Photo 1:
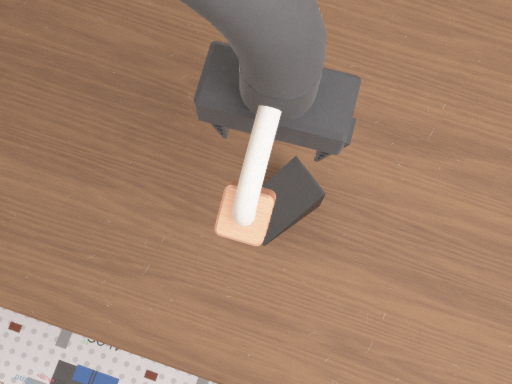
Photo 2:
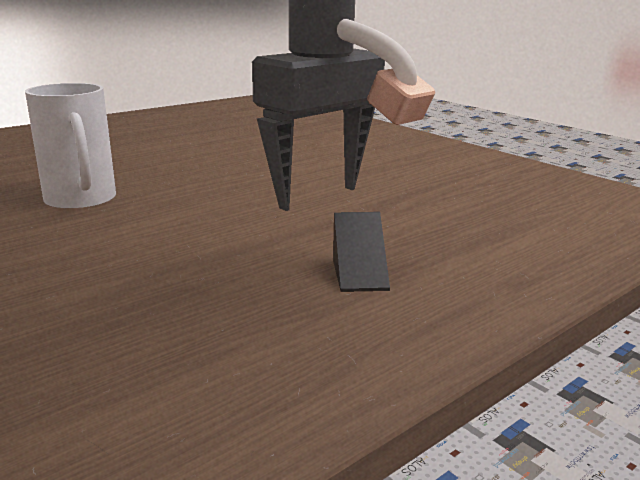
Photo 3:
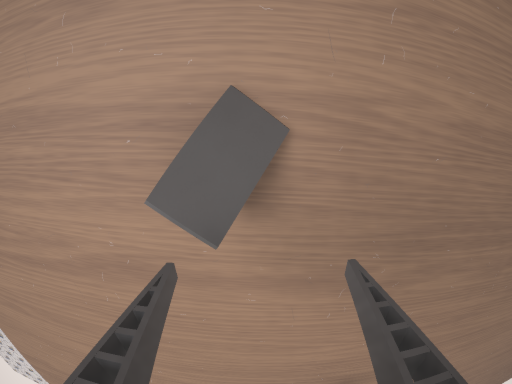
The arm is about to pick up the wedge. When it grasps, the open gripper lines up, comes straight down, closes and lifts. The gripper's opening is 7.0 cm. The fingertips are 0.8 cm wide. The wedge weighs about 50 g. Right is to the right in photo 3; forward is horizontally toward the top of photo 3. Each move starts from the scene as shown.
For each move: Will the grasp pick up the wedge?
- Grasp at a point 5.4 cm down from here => No
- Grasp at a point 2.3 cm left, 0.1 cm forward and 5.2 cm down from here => No
